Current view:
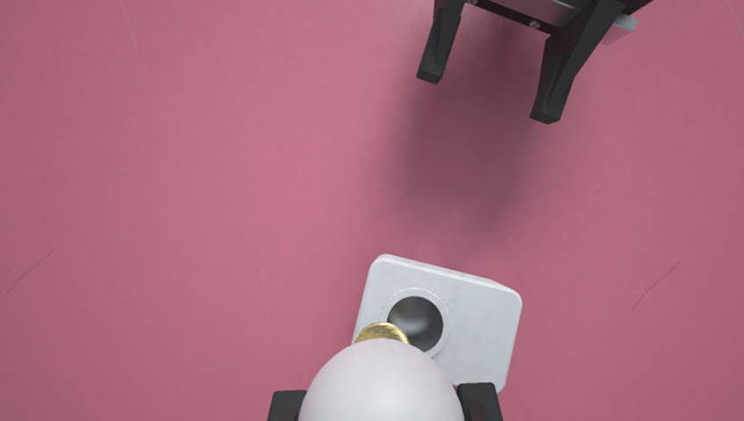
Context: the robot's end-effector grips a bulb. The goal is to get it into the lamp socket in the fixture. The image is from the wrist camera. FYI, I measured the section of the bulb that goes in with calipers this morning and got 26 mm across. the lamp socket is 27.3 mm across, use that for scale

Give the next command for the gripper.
Tilt the bulb's tail end 2° left, pivoting on its leading end. Shift the bulb 15.2 mm right and 6.8 mm toward the camera. Then push it straight in.
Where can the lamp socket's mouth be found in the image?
[414, 324]
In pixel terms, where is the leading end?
[382, 350]
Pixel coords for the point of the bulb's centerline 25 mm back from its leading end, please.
[381, 377]
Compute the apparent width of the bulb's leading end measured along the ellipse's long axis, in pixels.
55
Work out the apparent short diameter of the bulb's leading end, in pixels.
54
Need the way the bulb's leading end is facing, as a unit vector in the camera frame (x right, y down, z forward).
[0.00, 0.04, 1.00]
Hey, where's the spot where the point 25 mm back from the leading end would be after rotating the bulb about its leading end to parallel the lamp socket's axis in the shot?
[379, 375]
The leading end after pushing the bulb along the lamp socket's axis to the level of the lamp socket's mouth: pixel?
[383, 339]
